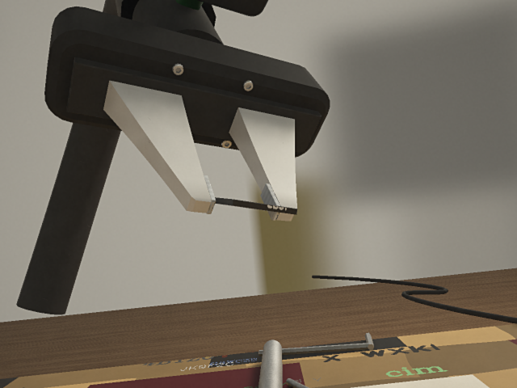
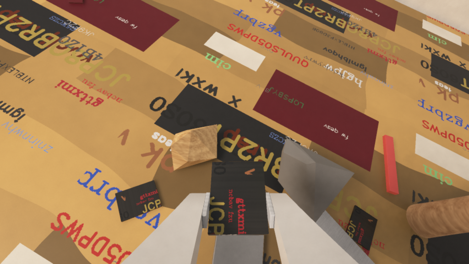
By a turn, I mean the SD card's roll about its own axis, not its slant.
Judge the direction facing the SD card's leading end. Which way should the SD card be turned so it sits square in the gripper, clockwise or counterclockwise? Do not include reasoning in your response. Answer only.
Counterclockwise
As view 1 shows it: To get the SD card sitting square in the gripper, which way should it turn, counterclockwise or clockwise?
Counterclockwise
